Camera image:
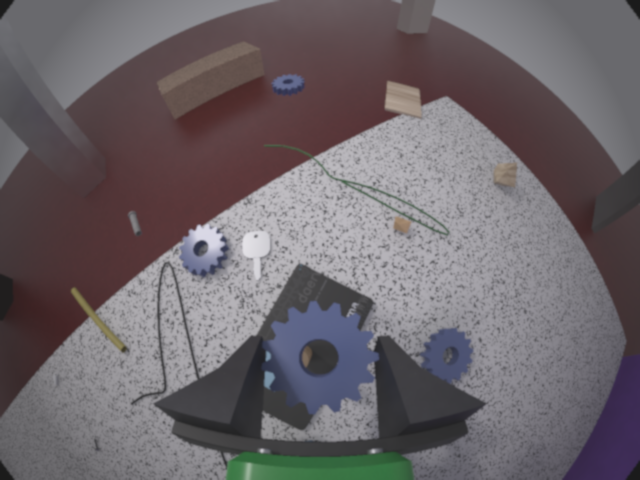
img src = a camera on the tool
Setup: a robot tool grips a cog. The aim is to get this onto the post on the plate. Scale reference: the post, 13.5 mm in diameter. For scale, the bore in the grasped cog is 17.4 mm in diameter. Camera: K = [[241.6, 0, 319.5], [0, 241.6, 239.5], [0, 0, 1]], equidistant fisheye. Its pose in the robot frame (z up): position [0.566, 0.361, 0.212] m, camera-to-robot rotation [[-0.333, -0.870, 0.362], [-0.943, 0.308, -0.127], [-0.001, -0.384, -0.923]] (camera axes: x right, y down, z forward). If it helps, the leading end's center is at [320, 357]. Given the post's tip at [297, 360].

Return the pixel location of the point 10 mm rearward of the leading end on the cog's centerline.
[319, 358]

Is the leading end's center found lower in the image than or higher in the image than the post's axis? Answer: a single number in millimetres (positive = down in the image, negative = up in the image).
-4

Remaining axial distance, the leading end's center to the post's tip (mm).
Can't tell exactly from nearly end-on: probably 20 to 35 mm. A side view would settle it.

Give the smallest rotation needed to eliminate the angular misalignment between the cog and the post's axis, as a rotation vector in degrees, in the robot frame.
[2, -4, 0]

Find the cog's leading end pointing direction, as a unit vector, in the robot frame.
[-0.07, -0.03, -1.00]

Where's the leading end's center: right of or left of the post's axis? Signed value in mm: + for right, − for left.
14

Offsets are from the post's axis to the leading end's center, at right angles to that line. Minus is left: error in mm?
14 mm

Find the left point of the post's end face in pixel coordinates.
[285, 359]

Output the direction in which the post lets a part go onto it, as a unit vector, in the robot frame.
[0.00, 0.00, -1.00]

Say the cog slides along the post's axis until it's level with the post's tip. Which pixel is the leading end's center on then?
[320, 353]

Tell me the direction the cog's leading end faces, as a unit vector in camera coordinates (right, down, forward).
[0.06, 0.44, 0.90]

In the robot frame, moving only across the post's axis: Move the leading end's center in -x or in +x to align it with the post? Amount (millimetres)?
0 mm

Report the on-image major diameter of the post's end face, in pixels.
23

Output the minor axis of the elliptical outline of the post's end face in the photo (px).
22

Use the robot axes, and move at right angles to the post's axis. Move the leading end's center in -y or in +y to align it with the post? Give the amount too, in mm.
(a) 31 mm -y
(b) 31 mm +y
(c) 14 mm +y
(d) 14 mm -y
c

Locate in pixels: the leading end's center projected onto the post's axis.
[291, 365]

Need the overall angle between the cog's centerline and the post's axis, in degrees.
5
